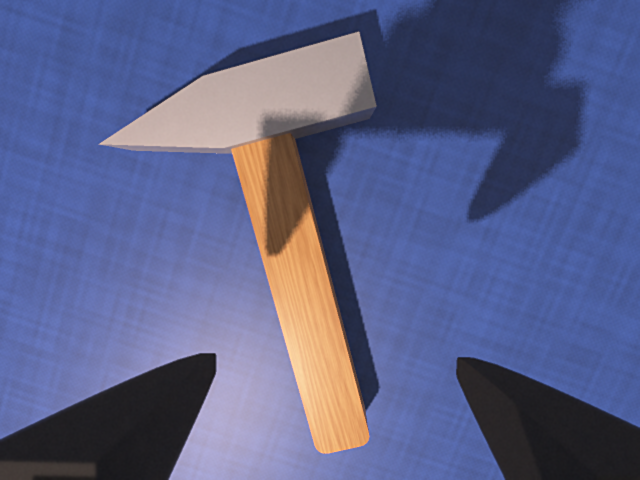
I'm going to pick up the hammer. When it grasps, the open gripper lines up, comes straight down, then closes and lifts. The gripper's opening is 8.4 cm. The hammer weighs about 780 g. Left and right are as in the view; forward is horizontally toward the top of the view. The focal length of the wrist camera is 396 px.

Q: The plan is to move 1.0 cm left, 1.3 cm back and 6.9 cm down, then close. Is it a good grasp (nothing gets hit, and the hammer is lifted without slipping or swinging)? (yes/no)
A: no

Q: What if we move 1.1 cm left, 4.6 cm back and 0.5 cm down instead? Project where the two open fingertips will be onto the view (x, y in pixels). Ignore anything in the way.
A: (196, 468) and (417, 474)

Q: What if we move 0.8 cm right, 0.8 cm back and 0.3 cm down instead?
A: (240, 381) and (475, 385)

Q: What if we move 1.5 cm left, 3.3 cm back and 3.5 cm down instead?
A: (207, 397) and (394, 401)

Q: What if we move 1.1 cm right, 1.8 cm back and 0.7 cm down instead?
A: (251, 399) and (476, 403)

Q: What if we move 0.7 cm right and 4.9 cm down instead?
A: (261, 316) and (439, 319)

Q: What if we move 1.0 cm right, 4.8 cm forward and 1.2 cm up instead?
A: (232, 230) and (510, 233)
